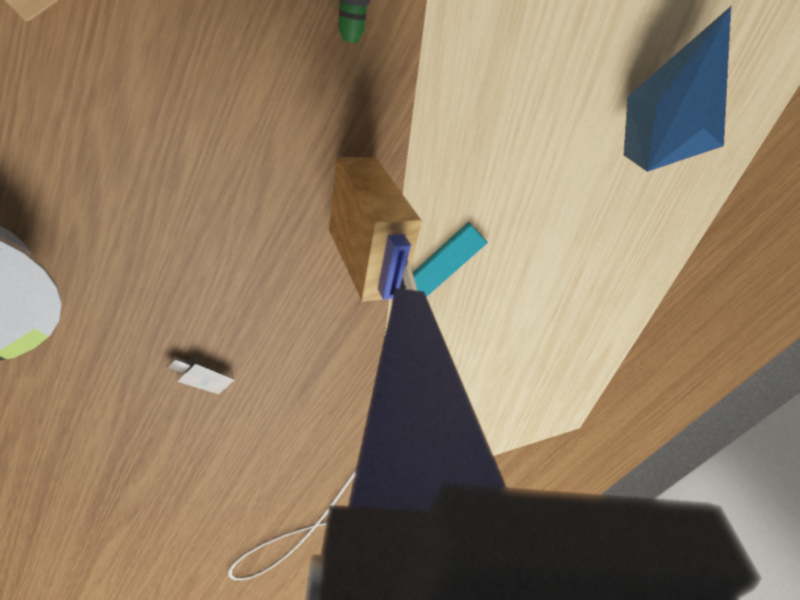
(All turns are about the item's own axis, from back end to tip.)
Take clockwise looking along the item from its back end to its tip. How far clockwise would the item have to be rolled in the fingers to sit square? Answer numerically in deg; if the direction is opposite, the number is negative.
24.9
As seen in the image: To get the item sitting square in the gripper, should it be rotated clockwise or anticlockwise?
clockwise
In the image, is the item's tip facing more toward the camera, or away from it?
away
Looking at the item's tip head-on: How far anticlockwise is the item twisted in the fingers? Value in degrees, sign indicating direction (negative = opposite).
-24.9
